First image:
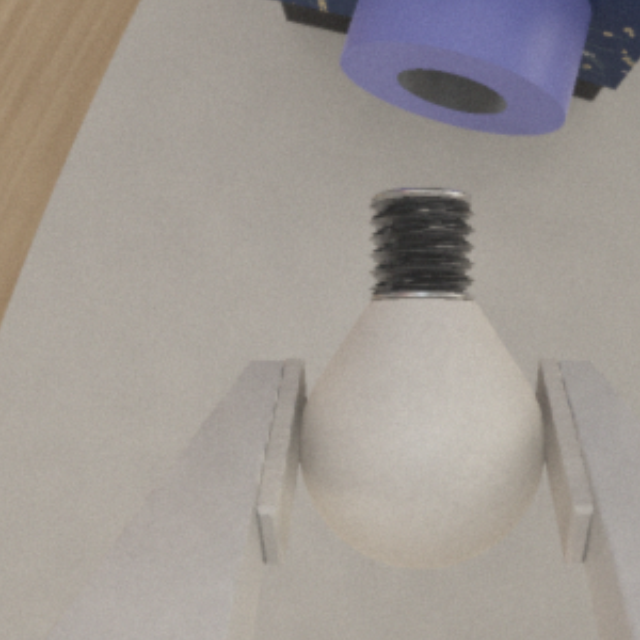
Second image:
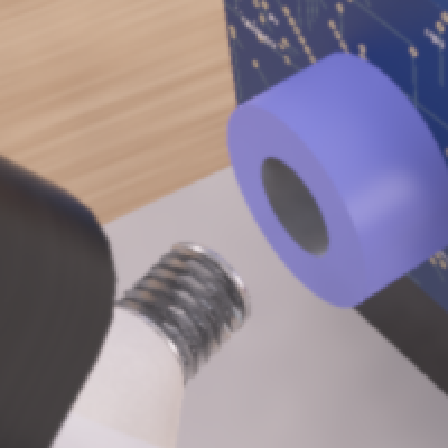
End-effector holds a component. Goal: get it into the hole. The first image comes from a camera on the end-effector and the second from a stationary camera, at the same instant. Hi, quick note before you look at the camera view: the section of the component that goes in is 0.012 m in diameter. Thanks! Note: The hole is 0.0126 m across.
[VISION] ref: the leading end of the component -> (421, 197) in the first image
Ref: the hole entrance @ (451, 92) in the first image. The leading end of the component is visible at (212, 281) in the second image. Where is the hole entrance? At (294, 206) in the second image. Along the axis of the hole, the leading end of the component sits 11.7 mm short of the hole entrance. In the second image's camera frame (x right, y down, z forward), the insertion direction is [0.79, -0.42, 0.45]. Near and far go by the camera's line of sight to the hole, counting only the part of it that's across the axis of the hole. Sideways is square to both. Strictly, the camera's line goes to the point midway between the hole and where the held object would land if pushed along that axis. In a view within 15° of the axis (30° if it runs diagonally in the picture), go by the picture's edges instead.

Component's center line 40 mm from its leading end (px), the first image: (421, 552)
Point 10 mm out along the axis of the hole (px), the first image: (428, 176)
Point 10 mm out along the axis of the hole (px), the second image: (221, 250)
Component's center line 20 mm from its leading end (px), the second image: (90, 402)
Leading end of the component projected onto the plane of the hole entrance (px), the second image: (296, 229)
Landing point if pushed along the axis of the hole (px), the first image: (448, 102)

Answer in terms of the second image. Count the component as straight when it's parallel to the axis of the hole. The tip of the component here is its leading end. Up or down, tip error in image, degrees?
Up 12°

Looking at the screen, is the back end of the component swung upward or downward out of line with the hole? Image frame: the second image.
downward

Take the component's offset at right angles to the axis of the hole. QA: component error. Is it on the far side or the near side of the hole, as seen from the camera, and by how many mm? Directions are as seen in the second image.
Far side, 3.1 mm

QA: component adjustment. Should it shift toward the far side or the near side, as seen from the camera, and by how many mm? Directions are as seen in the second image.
Near side, 3.1 mm

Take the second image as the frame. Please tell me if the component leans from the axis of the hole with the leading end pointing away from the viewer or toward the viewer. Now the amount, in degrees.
Away, 10°
